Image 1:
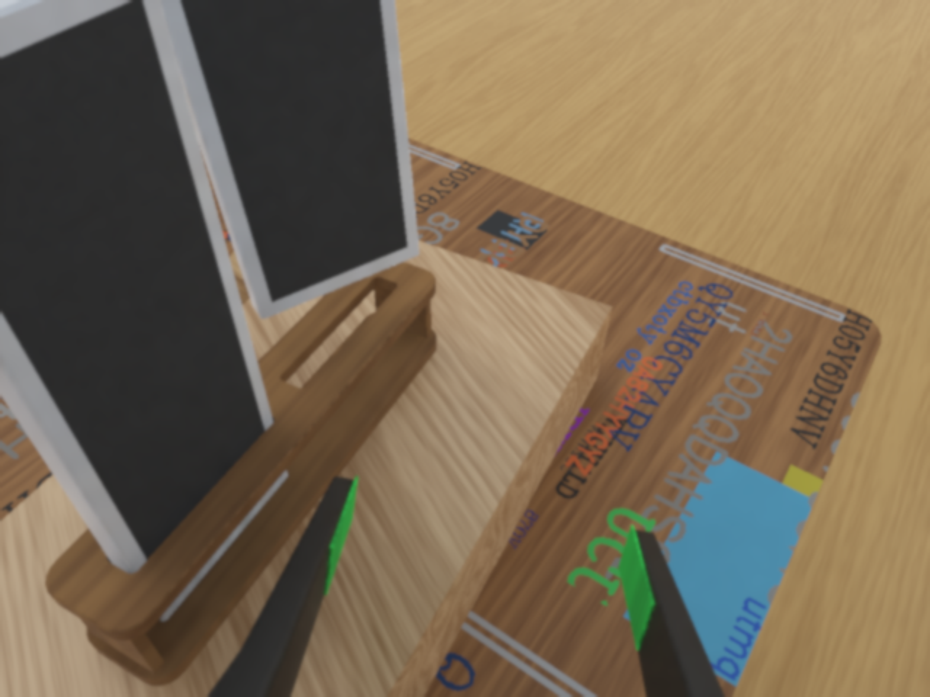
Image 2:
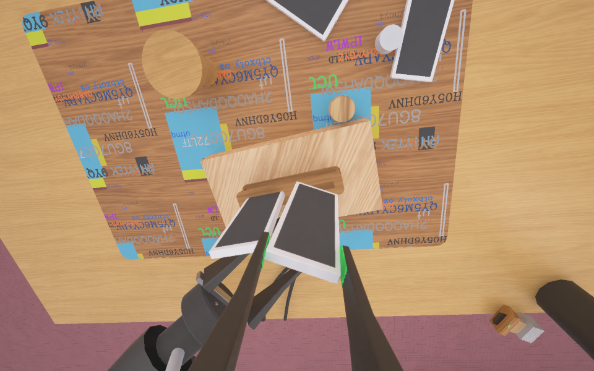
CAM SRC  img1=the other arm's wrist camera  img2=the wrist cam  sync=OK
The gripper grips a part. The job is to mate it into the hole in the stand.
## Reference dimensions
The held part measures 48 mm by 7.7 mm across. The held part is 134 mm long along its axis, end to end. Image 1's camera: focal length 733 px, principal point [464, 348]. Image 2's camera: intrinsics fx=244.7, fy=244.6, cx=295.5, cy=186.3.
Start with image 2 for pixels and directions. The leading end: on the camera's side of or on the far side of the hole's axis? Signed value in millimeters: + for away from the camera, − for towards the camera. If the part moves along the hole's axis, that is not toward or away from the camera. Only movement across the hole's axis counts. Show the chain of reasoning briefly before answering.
Image 2: leading end at [316, 190], hole at [313, 188]
Image 1: leading end at [339, 279], hole at [342, 328]
Let g be the gap along the axis, d the offset away from image 2's camera, and s the offset to the right in image 2
s ≈ 3.1 mm
In image 2 it looks 2.2 mm out along the axis: 0.36 g + 0.93 d - 0.01 s = 2.2
In image 1 it looks 13.3 mm out along the axis: 0.73 g - 0.57 d + 0.39 s = 13.3
Solving: g = 14.2 mm, d = -3.1 mm
=> -3.1

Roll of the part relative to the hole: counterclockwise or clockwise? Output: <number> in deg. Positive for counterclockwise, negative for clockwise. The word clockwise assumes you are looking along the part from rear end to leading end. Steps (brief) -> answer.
Across its leading end, its midline runs from [296, 184] to [336, 197]
Matched to the hole, that would run from [296, 194] to [336, 186]
So it's rolled about 30° clockwise
=> -30

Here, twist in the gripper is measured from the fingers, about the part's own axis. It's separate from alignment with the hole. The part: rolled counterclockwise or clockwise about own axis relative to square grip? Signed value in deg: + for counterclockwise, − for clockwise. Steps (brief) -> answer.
Across its leading end, its midline runs from [296, 184] to [336, 197]
Square in the fingers, that would run from [295, 186] to [336, 195]
So it's rolled about 6° clockwise
=> -6

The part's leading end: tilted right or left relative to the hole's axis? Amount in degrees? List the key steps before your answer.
Leading end at [316, 190]
50 mm back along its center line: [312, 209]
If it were straight, that would be at [315, 210]
The difference has a component of 2.7 px left
At about 1.08 px/mm, that's 2.7 / 1.08 = 2.5 mm
Its rear end leans asin(2.5 / 50) = 3° that way, so its leading end points right
=> right, 3°

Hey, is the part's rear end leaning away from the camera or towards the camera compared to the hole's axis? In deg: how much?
towards, 1°
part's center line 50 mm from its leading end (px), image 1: [304, 114]
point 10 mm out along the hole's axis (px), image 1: [339, 302]
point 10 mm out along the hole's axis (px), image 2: [313, 191]
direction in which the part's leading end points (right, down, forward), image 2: [0.14, -0.33, 0.93]
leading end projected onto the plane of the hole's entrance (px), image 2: [316, 186]
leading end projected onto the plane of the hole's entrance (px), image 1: [344, 317]

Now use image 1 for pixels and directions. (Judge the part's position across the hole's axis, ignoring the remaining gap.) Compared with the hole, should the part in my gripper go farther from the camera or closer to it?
It should go closer to the camera.

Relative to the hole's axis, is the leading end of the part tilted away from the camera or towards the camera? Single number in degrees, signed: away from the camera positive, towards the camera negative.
1
